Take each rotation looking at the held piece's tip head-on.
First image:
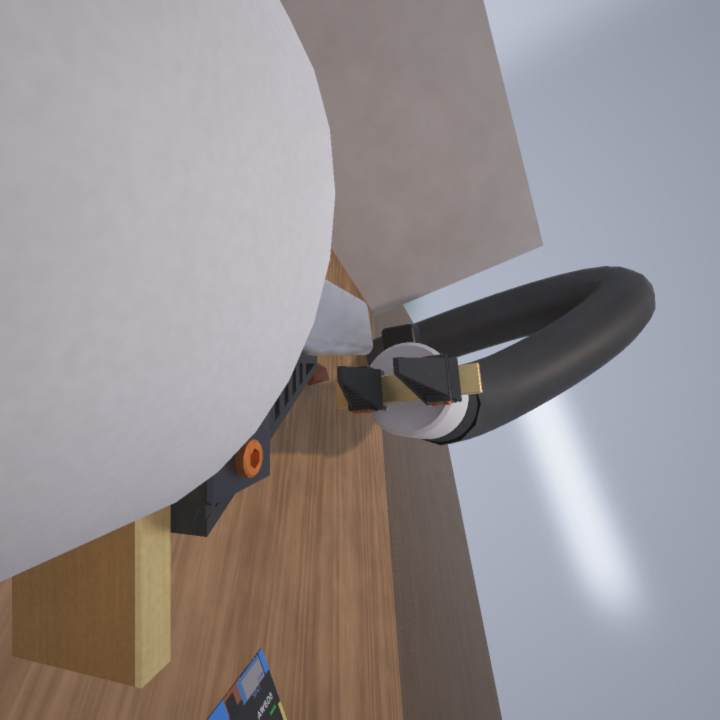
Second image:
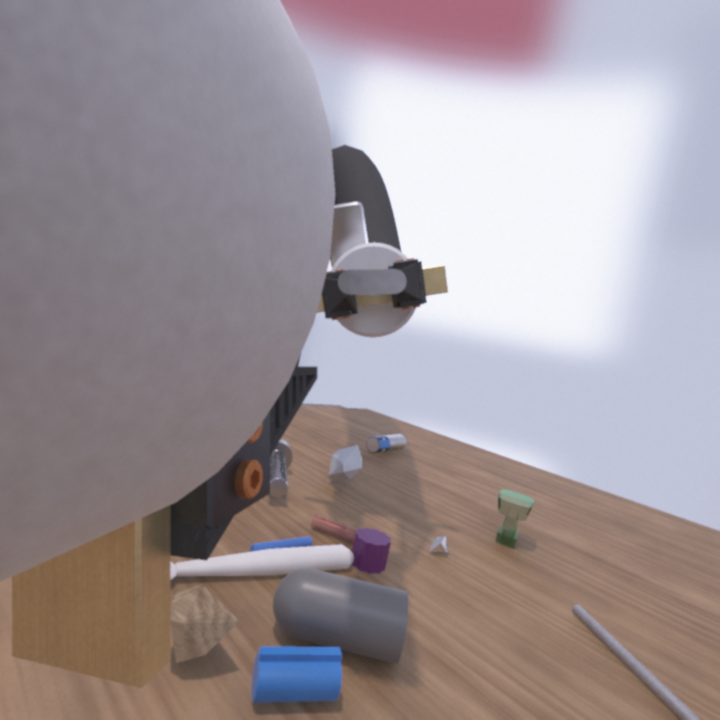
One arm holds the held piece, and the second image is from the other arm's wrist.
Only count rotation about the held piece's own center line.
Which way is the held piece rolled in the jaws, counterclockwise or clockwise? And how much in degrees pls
clockwise, 8°
